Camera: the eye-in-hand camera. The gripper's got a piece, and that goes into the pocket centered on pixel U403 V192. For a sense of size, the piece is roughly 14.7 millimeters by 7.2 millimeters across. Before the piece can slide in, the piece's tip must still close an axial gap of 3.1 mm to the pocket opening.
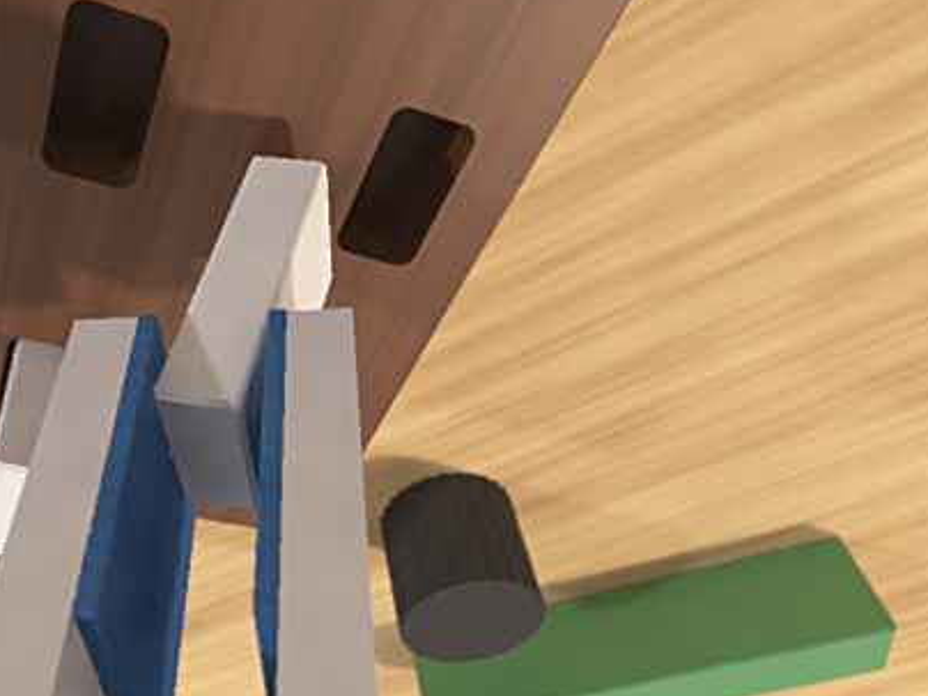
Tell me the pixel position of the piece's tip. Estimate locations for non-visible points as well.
(294, 219)
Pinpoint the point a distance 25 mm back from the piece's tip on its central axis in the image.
(224, 413)
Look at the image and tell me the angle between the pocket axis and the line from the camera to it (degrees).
31 degrees
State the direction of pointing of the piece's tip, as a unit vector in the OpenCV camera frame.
[0.24, -0.79, 0.56]
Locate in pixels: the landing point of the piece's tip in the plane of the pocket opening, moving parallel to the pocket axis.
(292, 202)
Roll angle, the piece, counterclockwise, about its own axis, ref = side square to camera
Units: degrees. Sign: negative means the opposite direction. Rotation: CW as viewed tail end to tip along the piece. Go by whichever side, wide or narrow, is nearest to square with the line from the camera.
20
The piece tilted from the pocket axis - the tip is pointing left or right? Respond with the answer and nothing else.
Right
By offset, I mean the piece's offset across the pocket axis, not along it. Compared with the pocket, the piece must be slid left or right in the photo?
Right
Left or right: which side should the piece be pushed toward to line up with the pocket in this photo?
right
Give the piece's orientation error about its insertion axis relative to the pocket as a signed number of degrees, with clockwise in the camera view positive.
-24°
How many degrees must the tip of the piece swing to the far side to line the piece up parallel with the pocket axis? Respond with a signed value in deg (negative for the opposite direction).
5
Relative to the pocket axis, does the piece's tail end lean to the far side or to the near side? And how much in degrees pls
Far side, 5 degrees
